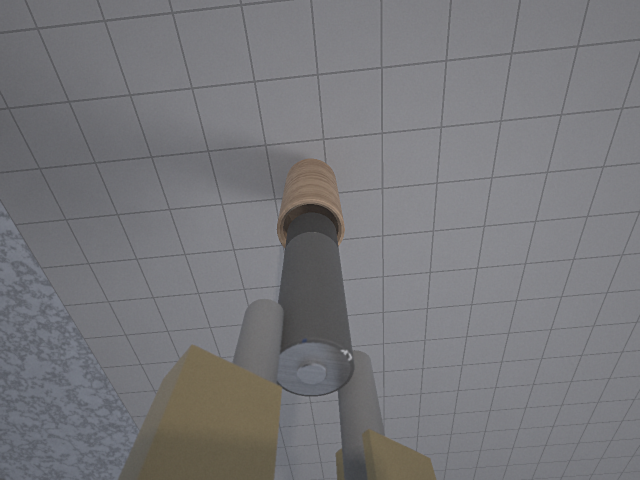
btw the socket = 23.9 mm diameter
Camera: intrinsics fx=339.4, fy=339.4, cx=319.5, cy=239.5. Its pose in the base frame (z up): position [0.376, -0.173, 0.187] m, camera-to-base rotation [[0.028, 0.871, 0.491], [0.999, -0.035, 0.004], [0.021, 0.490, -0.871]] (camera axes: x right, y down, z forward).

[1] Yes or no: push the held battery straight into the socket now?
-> Yes. It's lined up and straight, so guide it straight in.
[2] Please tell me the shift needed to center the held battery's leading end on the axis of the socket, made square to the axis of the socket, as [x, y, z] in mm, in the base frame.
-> [-1.0, -0.4, 0.0]
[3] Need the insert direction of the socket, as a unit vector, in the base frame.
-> [0.00, 0.00, -1.00]
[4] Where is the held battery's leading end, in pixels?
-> (311, 234)
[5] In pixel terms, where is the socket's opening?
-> (310, 230)
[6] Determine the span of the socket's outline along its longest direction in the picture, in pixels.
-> 56 px
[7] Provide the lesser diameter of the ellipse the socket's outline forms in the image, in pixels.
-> 49 px
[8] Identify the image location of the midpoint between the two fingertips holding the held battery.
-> (311, 336)
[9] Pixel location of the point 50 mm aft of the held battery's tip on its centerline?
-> (312, 314)
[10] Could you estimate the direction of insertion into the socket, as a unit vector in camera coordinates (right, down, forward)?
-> [-0.02, -0.49, 0.87]
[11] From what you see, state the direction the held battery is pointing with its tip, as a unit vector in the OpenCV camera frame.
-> [-0.02, -0.49, 0.87]
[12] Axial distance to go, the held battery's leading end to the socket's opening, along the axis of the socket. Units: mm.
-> 1 mm
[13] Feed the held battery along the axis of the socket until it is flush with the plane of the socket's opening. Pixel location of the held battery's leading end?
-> (311, 233)
